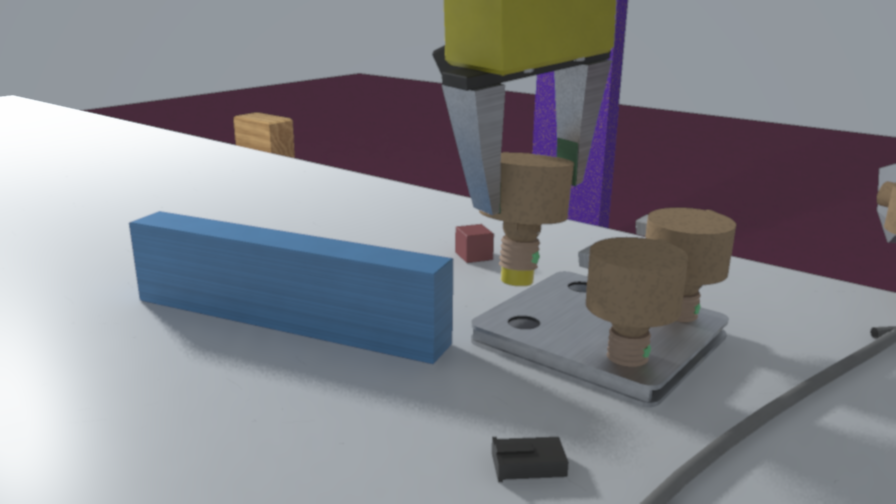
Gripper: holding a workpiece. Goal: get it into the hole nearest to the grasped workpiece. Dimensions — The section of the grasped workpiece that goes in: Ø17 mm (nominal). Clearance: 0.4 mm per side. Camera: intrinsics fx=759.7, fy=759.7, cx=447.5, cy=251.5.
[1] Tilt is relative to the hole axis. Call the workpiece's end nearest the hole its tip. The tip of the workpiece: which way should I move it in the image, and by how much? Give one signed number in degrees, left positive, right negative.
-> -2°

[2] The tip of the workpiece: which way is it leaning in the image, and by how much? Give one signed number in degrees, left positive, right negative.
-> 2°

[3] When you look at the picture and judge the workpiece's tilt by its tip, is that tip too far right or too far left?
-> The tip is too far left.

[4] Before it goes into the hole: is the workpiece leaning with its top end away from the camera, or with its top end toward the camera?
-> away

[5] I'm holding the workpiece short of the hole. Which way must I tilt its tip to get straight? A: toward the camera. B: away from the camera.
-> B

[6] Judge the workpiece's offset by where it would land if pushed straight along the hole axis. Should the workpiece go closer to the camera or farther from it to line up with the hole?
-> Farther

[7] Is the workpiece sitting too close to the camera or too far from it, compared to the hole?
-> Too close

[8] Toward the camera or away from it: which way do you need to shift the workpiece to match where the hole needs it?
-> Away

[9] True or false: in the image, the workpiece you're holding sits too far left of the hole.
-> True

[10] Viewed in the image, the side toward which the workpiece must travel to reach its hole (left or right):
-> Right

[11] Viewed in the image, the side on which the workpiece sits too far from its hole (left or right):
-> Left
